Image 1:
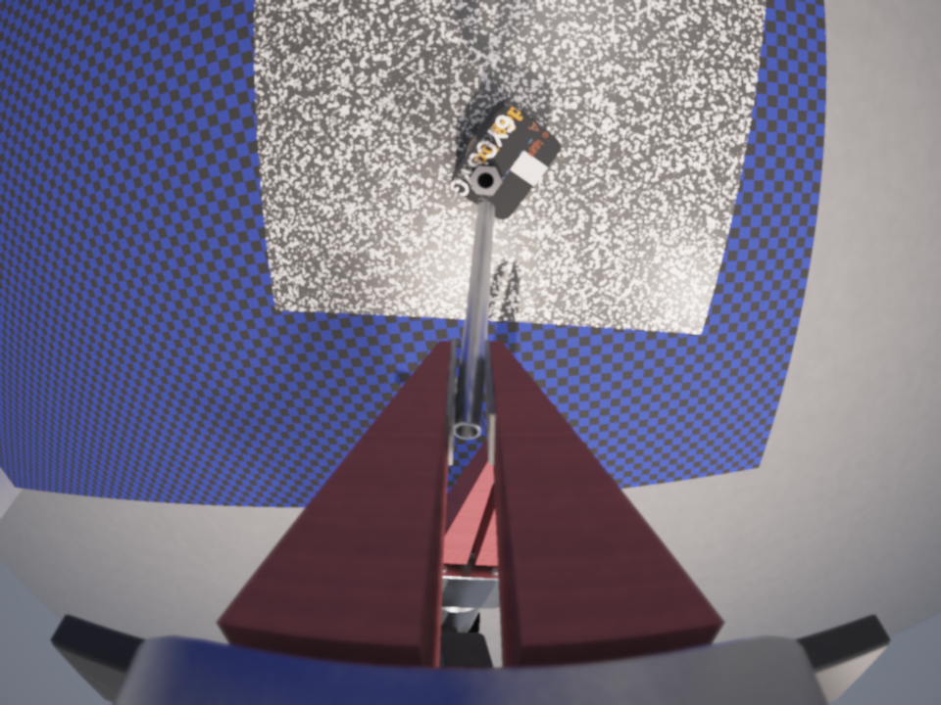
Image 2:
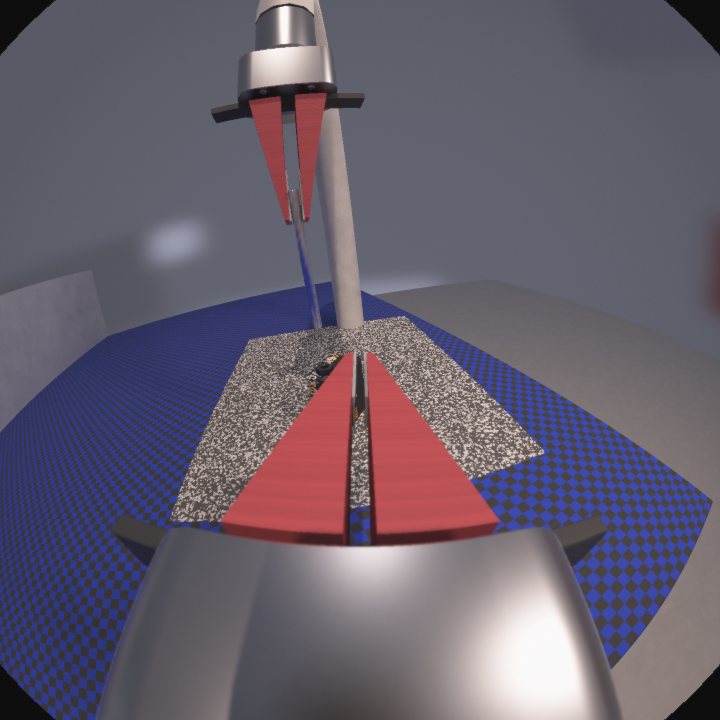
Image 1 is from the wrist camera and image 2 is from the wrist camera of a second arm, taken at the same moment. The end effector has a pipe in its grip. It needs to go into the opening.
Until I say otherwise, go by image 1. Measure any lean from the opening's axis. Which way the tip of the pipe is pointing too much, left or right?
It points too much to the right.
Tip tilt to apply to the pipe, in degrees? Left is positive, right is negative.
+2.6°
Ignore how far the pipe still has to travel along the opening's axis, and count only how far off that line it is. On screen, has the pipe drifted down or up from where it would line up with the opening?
Down
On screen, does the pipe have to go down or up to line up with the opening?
Up
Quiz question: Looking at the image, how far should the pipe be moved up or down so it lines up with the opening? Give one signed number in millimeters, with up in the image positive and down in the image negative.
+3.9 mm
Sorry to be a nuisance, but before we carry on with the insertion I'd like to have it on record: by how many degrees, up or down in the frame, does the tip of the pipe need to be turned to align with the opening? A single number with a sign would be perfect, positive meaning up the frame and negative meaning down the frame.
-13.7°
